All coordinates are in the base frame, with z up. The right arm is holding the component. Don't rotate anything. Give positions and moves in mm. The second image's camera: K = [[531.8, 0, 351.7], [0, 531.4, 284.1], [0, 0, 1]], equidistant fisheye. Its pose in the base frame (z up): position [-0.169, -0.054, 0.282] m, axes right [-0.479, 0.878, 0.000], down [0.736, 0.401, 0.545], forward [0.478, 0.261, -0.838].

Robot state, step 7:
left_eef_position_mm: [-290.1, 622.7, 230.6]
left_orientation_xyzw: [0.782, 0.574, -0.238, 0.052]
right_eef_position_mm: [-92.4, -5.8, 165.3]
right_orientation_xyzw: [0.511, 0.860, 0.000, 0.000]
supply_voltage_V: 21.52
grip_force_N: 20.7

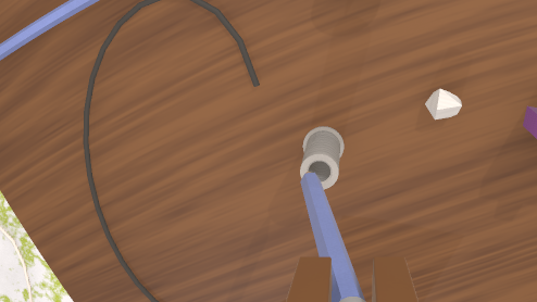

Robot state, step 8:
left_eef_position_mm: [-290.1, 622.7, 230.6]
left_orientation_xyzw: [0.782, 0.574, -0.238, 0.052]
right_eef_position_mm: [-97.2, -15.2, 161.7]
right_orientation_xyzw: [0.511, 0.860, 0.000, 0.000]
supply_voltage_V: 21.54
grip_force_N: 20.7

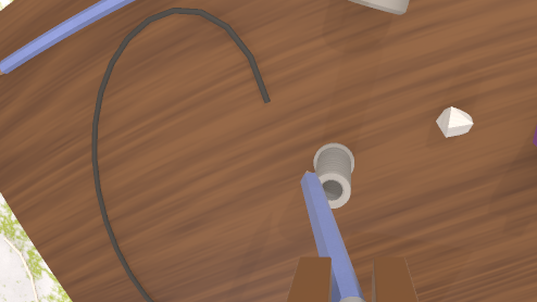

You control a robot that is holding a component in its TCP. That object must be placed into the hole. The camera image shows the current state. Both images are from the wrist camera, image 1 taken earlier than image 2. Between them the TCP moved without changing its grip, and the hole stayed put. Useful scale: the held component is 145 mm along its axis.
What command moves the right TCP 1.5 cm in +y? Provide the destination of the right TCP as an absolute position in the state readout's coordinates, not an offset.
[-97.2, -0.2, 161.7]

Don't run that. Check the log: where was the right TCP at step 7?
[-92.4, -5.8, 165.3]

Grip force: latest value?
20.7 N
